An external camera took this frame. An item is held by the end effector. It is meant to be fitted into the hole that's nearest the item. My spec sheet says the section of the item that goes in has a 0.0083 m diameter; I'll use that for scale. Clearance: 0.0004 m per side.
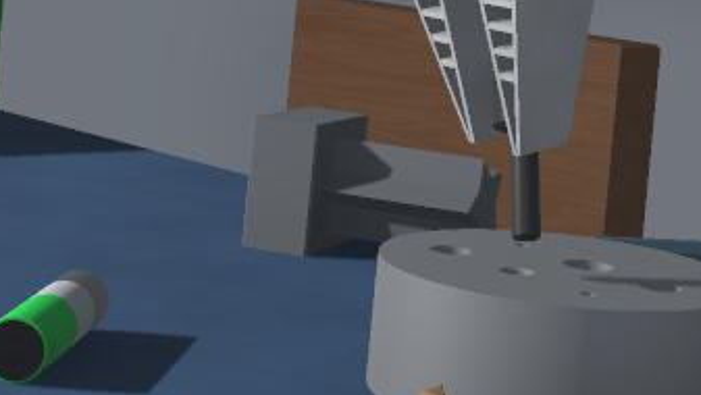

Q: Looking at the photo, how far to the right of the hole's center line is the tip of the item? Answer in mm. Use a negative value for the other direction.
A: 2
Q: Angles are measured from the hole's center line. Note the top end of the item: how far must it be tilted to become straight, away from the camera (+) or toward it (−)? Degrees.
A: -20°
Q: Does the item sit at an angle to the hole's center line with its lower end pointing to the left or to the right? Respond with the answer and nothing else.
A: right
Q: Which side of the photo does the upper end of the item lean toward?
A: The left.
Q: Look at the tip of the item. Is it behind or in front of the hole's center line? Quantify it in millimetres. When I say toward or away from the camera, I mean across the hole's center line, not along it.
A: Can't tell exactly from this view: somewhere between 12 mm in front and 1 mm behind. I'd look again from closer, or from another side.
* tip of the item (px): (526, 239)
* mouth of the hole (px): (516, 271)
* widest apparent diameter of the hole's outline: 32 px
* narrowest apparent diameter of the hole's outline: 6 px
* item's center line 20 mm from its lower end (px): (524, 169)
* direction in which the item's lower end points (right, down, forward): [0.01, 0.94, -0.34]
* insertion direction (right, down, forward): [-0.10, 1.00, 0.00]
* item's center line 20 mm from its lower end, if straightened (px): (533, 169)
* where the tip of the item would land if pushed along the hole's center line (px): (522, 274)
